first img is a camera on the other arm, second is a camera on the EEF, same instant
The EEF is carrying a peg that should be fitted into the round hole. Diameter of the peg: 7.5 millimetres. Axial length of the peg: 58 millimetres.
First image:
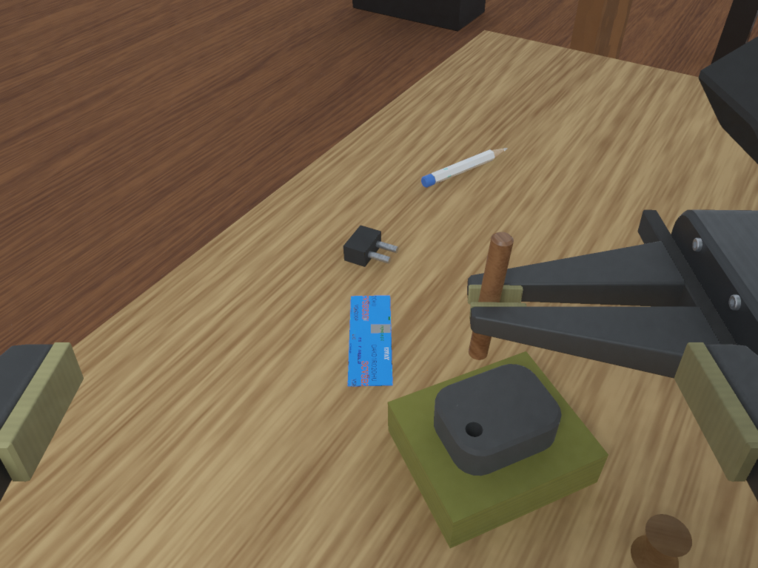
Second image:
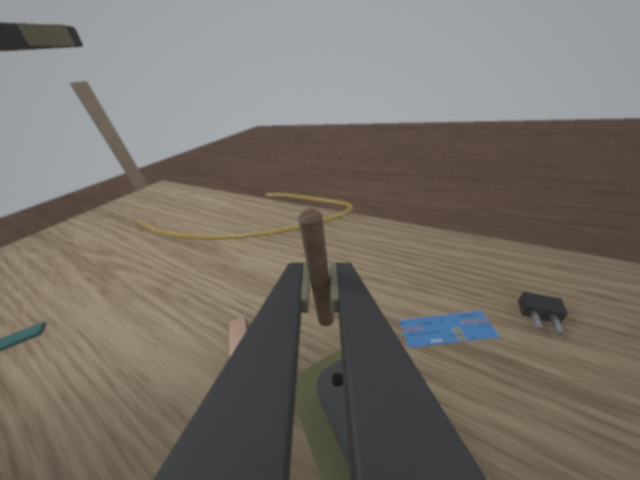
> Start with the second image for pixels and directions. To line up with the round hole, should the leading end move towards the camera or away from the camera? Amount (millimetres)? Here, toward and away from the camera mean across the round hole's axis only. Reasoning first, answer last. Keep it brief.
The second image: leading end at [326, 320], round hole at [337, 379]
The first image: leading end at [477, 354], round hole at [474, 429]
Let g be the gap along the axis, d the offset away from the second image's camera, and s the offset to the right in the second image
s ≈ -0.5 mm
In the second image it looks 23.6 mm out along the axis: 0.39 g + 0.92 d = 23.6
In the first image it looks 28.5 mm out along the axis: 0.57 g - 0.25 d + 0.79 s = 28.5
Solving: g = 52.2 mm, d = 3.5 mm
=> Towards, 3.5 mm
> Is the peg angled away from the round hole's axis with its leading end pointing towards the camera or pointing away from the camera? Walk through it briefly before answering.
If it were straight, the peg would be seen about 35° from end-on
It's seen about 32° from end-on
Its top leans 35 - 32 = 3° towards the camera, so its leading end points away from the camera
=> Away
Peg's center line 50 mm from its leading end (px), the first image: [498, 255]
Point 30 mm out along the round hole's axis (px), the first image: [480, 388]
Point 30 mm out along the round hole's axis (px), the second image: [332, 352]
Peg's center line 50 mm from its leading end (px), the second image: [312, 234]
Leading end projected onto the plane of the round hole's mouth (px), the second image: [335, 373]
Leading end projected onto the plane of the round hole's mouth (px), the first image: [467, 431]
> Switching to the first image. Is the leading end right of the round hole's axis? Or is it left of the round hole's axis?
Left
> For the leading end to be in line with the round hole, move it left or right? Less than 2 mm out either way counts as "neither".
Right
